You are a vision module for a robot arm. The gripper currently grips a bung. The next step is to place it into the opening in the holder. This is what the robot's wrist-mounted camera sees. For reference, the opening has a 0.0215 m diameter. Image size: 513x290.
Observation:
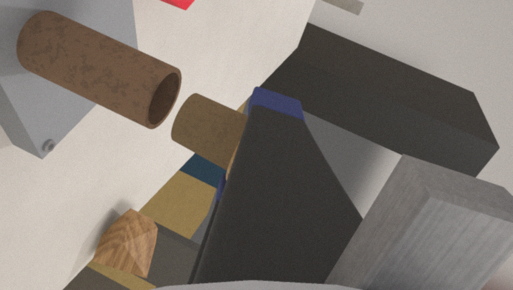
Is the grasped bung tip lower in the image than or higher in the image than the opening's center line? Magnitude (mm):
lower, 3 mm
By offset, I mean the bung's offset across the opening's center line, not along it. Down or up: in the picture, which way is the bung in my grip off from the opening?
down
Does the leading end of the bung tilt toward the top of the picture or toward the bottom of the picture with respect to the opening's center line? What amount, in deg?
up, 1 deg
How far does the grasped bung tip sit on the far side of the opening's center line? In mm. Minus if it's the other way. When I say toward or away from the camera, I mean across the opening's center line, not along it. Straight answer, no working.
-2
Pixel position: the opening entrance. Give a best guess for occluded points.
(164, 98)
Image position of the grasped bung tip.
(185, 117)
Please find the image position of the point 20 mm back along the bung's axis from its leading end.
(233, 140)
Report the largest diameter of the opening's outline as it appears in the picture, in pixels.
57 px
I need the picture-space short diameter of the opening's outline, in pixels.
21 px
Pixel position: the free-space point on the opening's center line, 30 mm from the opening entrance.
(235, 132)
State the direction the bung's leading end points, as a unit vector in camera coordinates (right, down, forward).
[-0.89, -0.44, 0.13]
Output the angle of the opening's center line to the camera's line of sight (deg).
69 deg
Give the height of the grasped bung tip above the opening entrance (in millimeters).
11 mm
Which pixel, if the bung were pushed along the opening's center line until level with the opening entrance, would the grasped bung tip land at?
(159, 104)
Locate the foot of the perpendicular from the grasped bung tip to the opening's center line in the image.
(190, 111)
